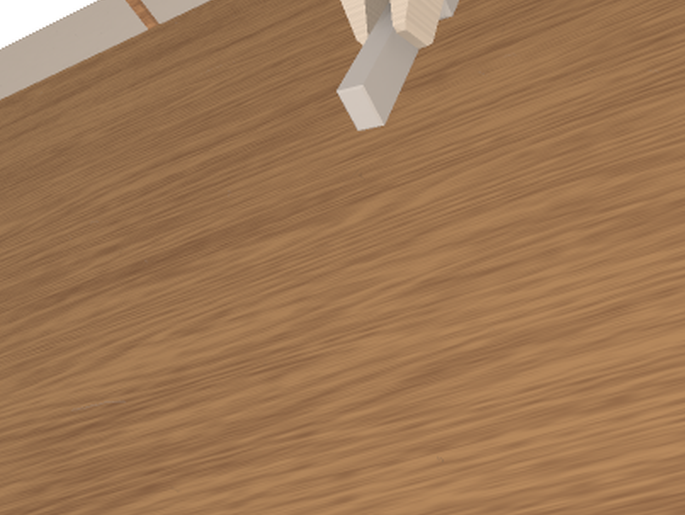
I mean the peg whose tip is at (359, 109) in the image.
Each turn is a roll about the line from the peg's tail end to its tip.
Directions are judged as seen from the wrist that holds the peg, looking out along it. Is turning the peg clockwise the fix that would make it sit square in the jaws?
yes
